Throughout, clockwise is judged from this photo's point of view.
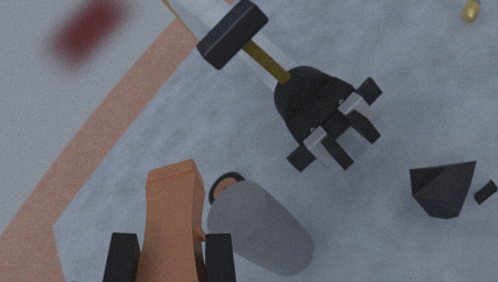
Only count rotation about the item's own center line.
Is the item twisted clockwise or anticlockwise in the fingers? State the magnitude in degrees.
Anticlockwise, 19.9°
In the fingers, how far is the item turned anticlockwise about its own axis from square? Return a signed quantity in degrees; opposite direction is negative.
19.9
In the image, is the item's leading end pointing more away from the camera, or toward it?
Away
